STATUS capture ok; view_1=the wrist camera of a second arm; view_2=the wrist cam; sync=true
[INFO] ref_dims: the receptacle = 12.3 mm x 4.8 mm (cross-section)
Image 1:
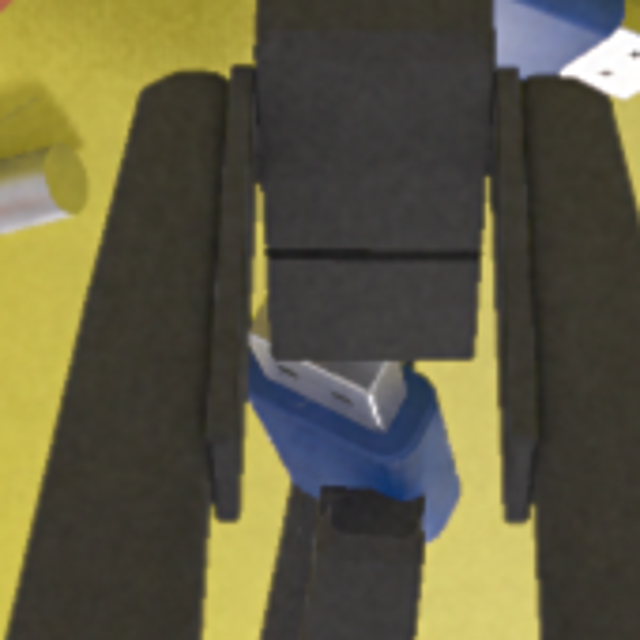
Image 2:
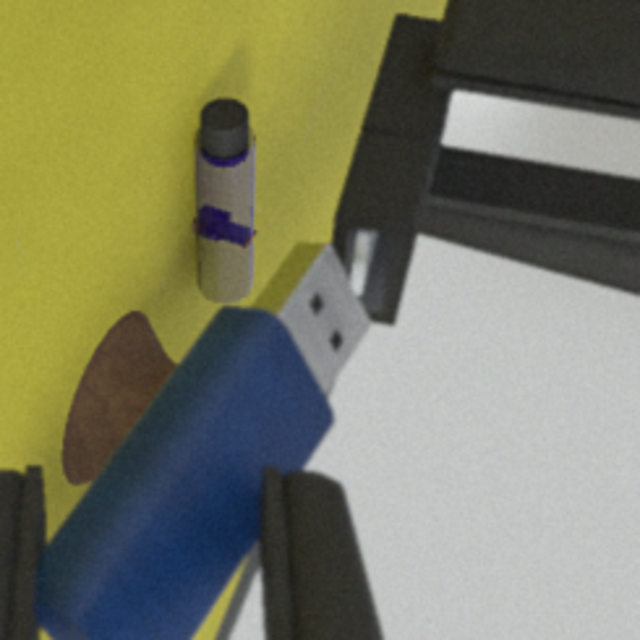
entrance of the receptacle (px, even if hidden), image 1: x=373, y=316
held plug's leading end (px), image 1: x=319, y=340
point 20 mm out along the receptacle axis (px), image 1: x=372, y=451
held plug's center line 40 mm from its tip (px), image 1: x=369, y=467
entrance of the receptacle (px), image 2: x=365, y=271
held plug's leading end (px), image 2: x=335, y=283
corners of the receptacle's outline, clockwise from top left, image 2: x=349, y=226, x=394, y=235, x=381, y=313, x=339, y=305
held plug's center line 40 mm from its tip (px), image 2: x=133, y=575
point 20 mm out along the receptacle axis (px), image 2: x=327, y=408
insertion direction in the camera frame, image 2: [0.29, -0.79, 0.55]
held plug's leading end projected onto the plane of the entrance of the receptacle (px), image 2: x=348, y=238
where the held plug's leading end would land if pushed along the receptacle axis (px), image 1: x=317, y=291
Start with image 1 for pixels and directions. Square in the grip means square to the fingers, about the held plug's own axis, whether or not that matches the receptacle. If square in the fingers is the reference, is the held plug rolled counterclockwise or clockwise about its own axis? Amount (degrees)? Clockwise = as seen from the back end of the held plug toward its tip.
counterclockwise, 33 deg
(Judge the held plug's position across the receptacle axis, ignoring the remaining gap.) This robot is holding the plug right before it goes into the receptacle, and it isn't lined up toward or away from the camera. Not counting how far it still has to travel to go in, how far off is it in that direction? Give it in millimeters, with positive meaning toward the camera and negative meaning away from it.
-2 mm
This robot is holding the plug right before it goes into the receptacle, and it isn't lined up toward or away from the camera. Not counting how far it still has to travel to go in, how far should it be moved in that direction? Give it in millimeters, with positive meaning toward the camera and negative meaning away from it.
+2 mm
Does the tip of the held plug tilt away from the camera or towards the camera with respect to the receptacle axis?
towards
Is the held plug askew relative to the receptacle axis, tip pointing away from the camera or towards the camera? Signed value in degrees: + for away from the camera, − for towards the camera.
-16
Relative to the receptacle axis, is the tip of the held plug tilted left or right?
left
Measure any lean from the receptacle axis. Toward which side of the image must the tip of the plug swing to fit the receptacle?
Right
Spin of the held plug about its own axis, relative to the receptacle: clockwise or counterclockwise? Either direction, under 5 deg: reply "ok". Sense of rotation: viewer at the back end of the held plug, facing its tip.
counterclockwise
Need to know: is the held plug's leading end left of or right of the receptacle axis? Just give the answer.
left
